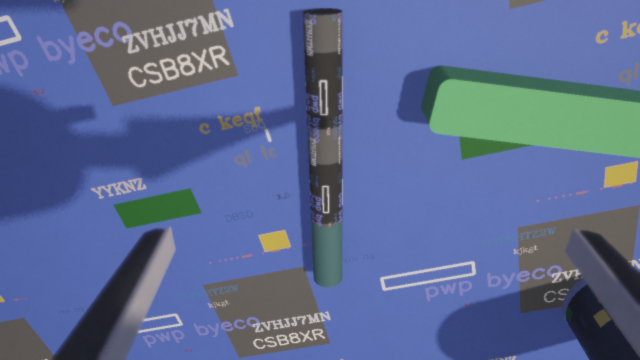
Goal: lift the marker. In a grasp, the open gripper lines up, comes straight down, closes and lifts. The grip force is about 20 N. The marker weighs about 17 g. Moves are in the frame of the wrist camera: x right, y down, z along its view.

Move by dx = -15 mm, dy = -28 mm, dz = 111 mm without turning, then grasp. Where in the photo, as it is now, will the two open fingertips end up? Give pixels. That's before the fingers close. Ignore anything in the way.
(218, 147) and (406, 148)

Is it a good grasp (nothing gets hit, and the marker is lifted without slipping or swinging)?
Yes

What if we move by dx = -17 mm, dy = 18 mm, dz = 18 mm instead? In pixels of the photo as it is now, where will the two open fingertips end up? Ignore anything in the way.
(130, 299) and (465, 301)

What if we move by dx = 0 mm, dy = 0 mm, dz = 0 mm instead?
(172, 238) and (566, 240)
